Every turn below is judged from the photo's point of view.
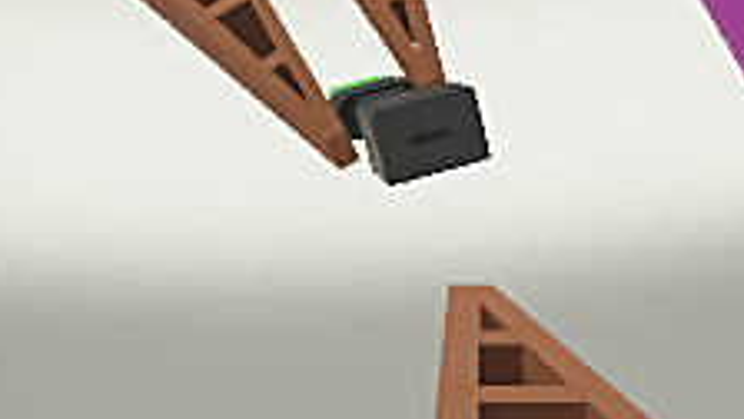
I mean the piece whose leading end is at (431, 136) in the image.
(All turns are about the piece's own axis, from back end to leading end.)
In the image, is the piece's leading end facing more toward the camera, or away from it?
toward
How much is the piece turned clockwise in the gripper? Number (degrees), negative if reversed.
15
